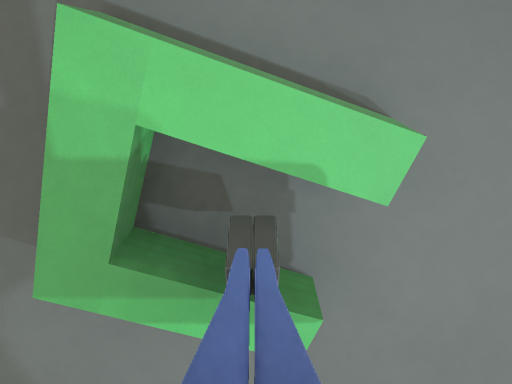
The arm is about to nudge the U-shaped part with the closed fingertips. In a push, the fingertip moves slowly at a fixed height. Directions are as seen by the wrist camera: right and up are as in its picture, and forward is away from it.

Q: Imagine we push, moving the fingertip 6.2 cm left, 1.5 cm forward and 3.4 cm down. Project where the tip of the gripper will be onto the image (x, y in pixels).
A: (102, 308)

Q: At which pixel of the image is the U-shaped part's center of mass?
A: (191, 202)

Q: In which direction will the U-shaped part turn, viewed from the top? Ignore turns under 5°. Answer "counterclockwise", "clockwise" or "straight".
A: clockwise

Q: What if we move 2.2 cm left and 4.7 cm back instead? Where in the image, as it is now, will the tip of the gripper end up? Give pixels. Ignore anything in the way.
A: (151, 254)

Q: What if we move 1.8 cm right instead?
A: (301, 229)

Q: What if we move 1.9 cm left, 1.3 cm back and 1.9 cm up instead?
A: (194, 175)
